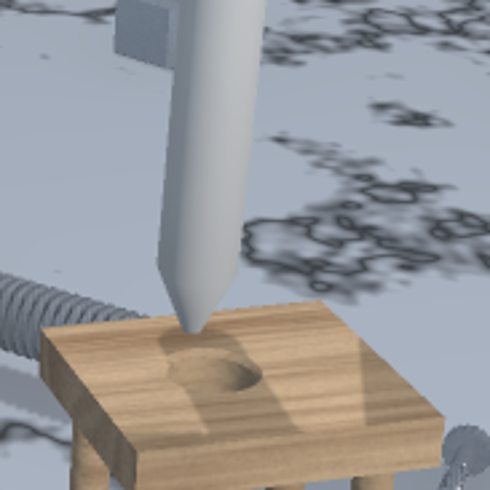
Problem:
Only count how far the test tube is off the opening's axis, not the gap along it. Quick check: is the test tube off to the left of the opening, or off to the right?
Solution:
It's off to the left.
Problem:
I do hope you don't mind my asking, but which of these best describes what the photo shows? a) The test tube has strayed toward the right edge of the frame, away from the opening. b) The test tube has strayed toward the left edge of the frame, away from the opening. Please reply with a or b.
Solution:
b
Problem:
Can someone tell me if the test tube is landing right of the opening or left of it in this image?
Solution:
It's landing left of it.
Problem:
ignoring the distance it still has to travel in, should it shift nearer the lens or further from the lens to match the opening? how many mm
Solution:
nearer the lens, 10.8 mm
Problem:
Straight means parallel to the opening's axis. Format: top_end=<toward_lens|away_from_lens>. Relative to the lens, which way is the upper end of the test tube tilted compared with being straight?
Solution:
top_end=toward_lens
